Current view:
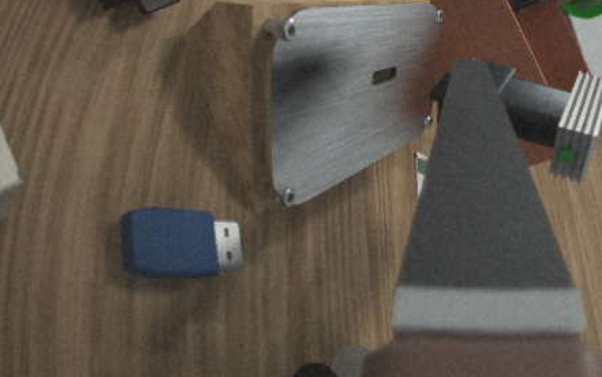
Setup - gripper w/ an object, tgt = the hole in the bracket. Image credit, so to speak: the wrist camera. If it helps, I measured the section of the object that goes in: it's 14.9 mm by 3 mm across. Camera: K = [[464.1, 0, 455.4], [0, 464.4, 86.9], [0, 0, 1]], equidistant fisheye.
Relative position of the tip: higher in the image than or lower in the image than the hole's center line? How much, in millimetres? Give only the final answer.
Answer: higher, 0.4 mm
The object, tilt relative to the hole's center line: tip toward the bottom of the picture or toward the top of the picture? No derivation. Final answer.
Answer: up
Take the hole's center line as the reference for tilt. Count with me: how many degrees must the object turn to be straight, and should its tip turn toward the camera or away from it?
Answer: 2 degrees, away from the camera.
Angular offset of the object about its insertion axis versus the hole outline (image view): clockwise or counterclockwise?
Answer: counterclockwise
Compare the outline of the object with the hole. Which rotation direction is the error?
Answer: Counterclockwise
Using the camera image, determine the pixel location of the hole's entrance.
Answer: (384, 75)
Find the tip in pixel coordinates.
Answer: (438, 85)
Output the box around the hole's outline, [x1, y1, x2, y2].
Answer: [373, 68, 395, 83]
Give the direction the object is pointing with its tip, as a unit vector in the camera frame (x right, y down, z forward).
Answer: [-0.92, -0.25, 0.32]
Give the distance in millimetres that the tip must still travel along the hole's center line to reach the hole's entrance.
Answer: 21.7 mm
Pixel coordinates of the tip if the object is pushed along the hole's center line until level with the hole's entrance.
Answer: (385, 74)
